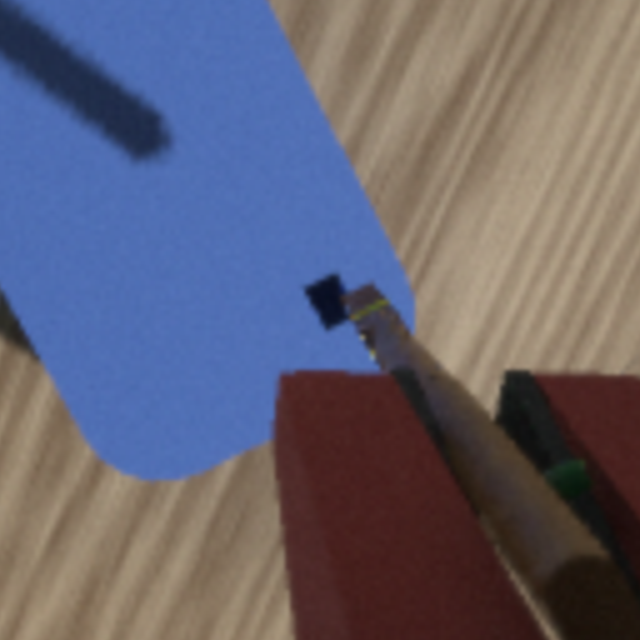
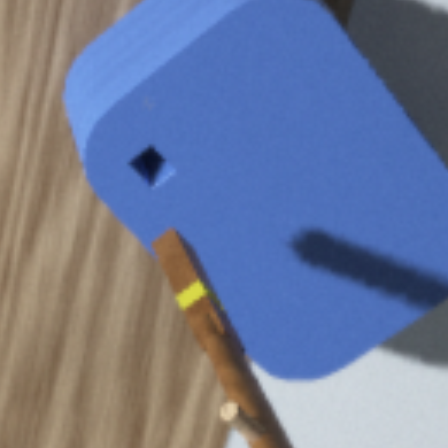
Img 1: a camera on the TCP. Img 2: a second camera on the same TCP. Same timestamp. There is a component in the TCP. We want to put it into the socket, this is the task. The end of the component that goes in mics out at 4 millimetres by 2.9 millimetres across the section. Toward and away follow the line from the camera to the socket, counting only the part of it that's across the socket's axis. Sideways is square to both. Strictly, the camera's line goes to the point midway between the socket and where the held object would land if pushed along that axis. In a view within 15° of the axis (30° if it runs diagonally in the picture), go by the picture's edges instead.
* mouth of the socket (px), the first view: (330, 301)
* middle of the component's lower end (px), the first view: (366, 311)
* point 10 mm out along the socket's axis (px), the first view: (356, 343)
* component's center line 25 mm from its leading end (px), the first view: (413, 372)
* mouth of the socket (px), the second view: (152, 166)
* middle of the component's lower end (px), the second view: (171, 244)
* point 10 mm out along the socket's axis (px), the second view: (169, 212)
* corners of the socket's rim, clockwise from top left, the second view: (129, 162), (152, 145), (174, 170), (152, 187)
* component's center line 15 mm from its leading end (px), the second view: (218, 339)
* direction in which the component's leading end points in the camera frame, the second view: [-0.21, -0.70, 0.68]
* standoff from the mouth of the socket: 11.2 mm
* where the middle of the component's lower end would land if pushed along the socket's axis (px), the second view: (152, 192)
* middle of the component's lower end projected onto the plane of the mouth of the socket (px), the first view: (337, 266)
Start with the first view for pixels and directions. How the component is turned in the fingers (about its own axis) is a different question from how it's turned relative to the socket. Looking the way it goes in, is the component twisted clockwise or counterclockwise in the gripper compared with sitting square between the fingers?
It's twisted counterclockwise in the gripper.
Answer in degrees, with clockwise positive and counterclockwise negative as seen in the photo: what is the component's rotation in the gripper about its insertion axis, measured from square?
-29°
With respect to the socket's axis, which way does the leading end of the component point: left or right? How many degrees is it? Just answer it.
6° right
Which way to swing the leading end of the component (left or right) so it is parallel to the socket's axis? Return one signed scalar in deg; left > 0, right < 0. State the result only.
6
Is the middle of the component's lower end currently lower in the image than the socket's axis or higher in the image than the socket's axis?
higher
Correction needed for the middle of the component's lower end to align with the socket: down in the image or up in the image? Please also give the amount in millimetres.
3.2 mm down
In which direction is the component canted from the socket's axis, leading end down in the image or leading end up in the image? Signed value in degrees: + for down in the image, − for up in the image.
10
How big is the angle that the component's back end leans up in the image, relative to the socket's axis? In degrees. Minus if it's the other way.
10
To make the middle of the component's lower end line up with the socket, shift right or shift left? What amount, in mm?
0.4 mm left
